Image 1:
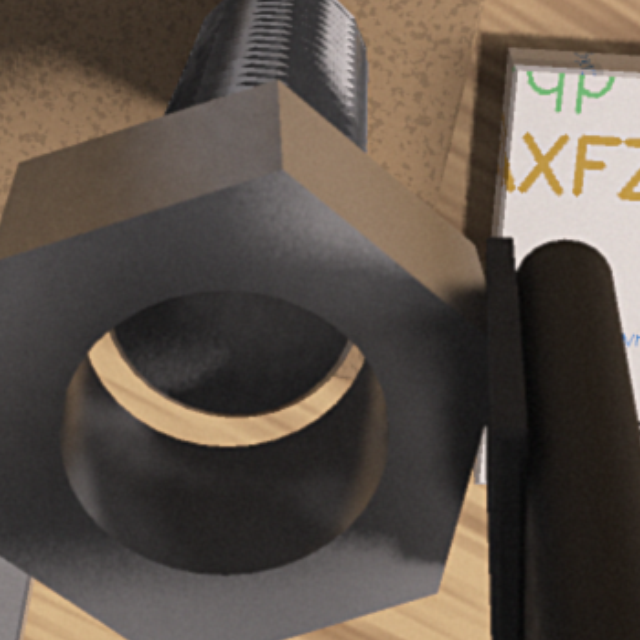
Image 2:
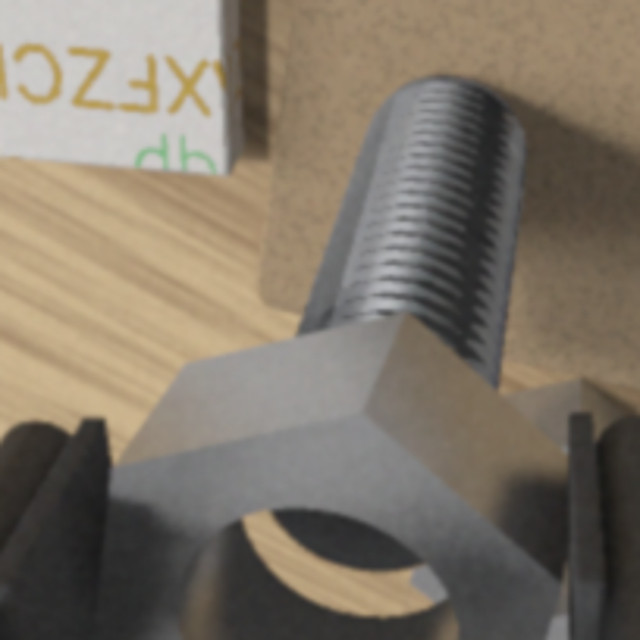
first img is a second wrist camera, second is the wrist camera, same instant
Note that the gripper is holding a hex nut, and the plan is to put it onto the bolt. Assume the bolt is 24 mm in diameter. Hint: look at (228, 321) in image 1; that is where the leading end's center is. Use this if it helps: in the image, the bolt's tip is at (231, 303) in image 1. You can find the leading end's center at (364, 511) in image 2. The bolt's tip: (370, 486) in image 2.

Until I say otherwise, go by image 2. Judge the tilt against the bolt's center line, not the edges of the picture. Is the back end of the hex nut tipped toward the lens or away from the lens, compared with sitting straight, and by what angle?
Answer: Toward the lens, 3°
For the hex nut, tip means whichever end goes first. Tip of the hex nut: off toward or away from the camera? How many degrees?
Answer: Away, 3°
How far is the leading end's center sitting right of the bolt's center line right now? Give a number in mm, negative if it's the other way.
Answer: 0.0
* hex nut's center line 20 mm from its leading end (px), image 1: (226, 436)
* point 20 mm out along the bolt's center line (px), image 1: (212, 396)
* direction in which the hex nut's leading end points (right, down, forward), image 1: [-0.09, -0.46, 0.89]
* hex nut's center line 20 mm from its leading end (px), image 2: (317, 628)
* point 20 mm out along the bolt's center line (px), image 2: (341, 611)
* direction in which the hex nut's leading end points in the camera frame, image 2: [0.12, -0.51, 0.85]
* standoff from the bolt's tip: 4.3 mm
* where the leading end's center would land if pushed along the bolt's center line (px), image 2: (369, 486)
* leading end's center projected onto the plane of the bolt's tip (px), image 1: (232, 302)
